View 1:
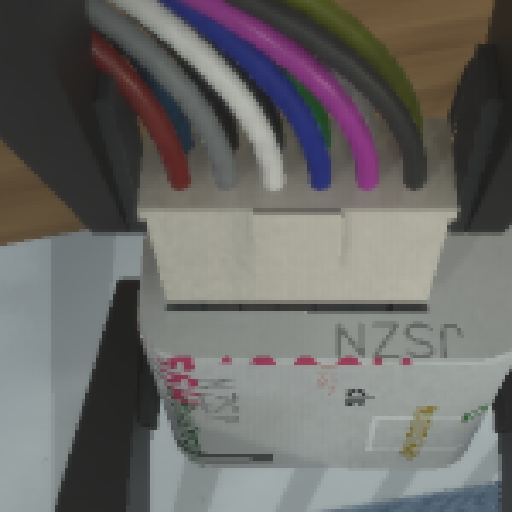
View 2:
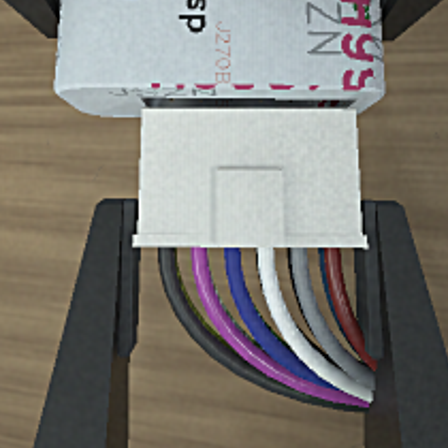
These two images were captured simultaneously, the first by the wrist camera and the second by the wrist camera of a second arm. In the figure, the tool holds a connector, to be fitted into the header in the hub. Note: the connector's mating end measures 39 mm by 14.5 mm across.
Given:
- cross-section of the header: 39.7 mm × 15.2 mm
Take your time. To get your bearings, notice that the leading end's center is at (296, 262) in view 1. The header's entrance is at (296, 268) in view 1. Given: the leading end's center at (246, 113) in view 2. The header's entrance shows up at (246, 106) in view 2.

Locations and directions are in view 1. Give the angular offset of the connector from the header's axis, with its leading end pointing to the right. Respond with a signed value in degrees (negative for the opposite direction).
0

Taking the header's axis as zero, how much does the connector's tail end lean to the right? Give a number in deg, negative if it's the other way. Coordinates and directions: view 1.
0

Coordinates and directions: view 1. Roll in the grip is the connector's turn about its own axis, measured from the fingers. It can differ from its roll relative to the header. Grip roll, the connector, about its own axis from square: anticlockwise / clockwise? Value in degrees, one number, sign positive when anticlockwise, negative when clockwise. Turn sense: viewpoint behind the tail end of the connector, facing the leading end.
0

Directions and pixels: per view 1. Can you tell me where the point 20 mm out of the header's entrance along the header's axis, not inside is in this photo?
(297, 192)

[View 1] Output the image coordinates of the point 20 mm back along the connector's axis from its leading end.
(296, 184)

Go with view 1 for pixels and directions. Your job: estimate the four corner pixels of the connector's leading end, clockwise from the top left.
(174, 223), (420, 223), (426, 303), (167, 302)

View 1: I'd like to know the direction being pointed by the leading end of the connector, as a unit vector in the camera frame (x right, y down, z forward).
[0.02, 0.48, 0.88]

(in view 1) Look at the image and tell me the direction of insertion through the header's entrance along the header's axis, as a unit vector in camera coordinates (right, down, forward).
[0.02, 0.48, 0.88]

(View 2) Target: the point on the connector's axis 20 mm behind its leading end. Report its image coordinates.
(247, 219)

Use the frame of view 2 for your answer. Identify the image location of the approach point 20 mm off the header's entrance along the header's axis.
(246, 210)

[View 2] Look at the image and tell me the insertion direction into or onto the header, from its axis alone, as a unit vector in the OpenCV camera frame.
[0.01, -0.98, 0.22]

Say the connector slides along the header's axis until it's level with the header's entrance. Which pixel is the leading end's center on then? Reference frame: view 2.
(246, 106)

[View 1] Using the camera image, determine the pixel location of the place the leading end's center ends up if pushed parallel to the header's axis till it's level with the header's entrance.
(296, 267)
